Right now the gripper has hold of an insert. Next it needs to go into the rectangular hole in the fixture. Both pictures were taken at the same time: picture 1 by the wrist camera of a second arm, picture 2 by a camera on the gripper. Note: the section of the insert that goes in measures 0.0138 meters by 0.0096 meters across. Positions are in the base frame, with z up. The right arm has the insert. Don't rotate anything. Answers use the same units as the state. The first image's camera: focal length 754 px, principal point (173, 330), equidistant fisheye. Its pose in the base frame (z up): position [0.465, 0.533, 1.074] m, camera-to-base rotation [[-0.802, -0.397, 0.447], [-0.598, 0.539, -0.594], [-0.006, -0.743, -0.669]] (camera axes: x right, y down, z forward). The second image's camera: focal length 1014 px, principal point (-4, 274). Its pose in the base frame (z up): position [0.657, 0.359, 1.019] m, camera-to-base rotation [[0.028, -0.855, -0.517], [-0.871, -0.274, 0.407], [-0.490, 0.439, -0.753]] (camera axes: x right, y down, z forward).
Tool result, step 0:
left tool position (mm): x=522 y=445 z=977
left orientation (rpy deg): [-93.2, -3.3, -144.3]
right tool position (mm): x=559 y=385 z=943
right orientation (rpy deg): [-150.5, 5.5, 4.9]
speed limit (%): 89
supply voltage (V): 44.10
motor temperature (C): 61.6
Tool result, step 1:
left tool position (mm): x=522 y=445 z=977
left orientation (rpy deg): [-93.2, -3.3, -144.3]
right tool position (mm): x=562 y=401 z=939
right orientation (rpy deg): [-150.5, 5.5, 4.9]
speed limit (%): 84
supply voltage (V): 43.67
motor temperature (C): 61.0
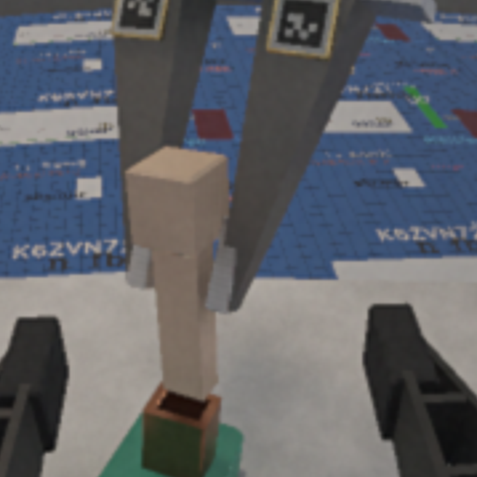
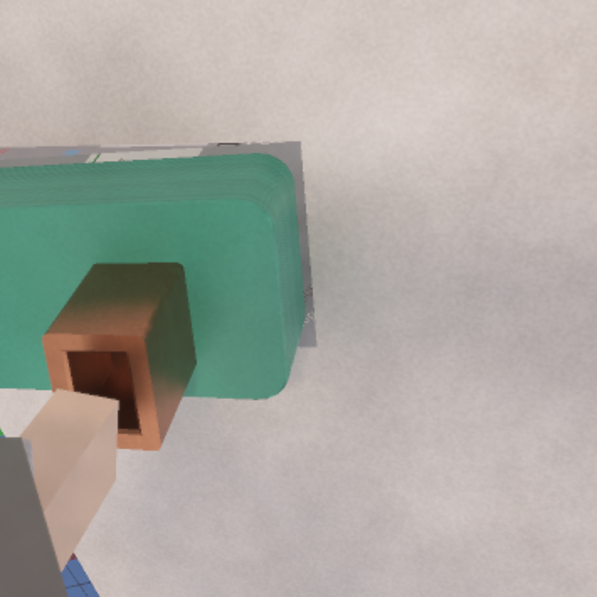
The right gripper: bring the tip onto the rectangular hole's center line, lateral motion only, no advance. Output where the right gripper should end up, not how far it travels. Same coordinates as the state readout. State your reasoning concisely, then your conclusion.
Now at x=562 y=401 z=939
Move by x=2 y=0 z=0
x: 562 + 2 = 564
y: 401 + 0 = 401
z: 939 + 0 = 939
So: x=564 y=401 z=939
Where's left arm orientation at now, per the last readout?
[-93.2, -3.3, -144.3]
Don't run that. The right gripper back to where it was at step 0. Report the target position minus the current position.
x=-3 y=-16 z=4
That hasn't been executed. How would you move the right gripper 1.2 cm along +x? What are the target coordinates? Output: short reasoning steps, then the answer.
Now at x=562 y=401 z=939
Move by x=12 y=0 z=0
x: 562 + 12 = 574
y: 401 + 0 = 401
z: 939 + 0 = 939
So: x=574 y=401 z=939
